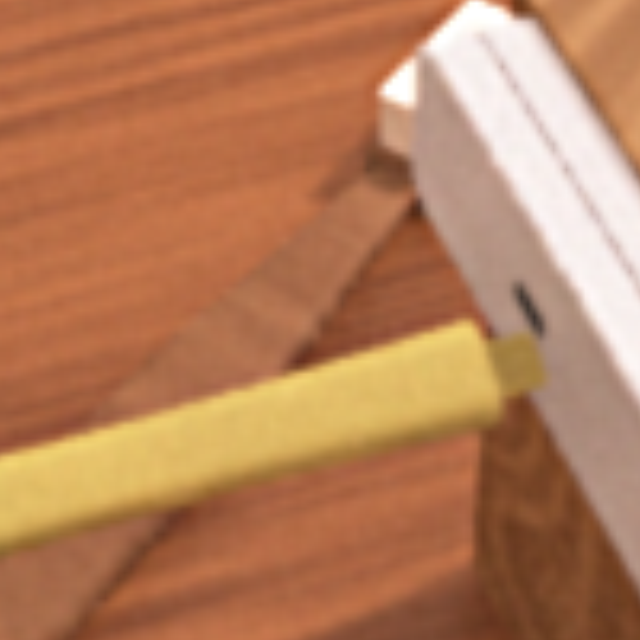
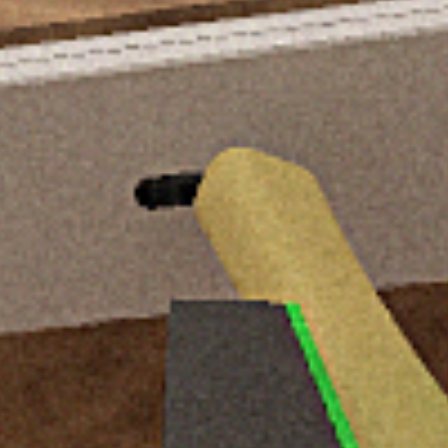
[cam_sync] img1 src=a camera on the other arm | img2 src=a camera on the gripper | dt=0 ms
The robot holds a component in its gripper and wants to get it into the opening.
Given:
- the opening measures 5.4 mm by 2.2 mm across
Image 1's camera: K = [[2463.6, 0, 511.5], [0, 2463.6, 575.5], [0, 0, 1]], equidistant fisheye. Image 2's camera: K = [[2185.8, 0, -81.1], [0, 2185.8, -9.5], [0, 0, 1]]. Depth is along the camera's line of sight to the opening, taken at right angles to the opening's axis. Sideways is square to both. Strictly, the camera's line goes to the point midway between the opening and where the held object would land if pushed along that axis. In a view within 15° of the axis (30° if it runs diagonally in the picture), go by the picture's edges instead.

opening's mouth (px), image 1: (529, 309)
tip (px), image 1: (537, 358)
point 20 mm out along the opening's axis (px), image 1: (296, 381)
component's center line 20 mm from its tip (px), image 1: (300, 423)
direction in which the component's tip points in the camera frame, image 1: [0.91, -0.28, 0.32]
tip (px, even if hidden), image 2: (247, 183)
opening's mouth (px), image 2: (173, 190)
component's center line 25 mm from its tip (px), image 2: (302, 286)
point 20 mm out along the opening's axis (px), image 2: (206, 286)
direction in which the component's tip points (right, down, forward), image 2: [0.02, -0.16, 0.99]
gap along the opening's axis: 2 mm
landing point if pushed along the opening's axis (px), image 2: (244, 176)
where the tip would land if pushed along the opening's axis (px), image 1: (556, 352)
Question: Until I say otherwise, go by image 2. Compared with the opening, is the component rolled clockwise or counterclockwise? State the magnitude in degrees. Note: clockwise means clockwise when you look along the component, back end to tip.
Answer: 27 degrees clockwise
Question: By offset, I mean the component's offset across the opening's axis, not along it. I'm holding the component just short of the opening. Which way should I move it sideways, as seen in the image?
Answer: Left.
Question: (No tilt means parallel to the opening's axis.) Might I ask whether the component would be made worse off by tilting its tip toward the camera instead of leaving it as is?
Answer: No
